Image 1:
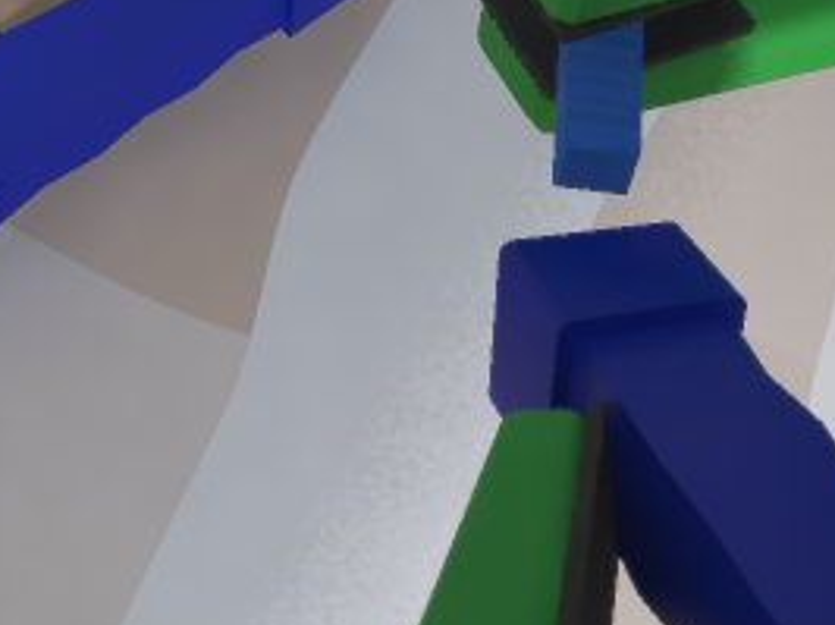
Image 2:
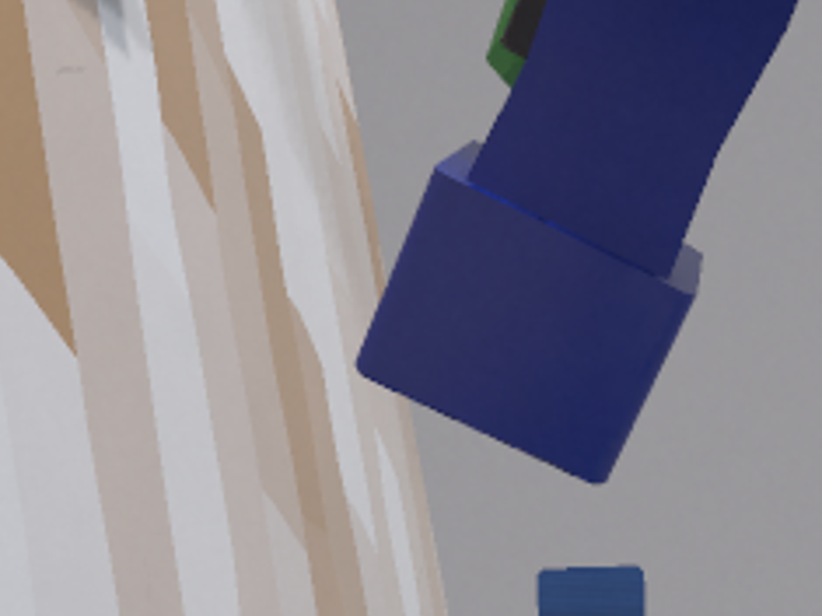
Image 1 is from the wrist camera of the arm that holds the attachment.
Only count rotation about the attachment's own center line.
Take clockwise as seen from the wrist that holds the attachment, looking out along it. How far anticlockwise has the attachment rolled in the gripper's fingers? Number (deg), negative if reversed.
-12
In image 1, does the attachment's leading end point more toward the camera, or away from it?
away
